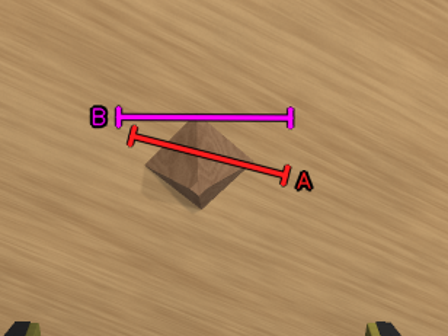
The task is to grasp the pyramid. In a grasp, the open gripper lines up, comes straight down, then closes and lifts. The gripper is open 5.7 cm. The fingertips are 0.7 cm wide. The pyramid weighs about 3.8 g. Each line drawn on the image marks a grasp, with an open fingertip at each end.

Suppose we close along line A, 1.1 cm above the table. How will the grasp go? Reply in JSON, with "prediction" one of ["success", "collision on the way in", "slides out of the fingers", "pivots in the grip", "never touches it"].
{"prediction": "slides out of the fingers"}
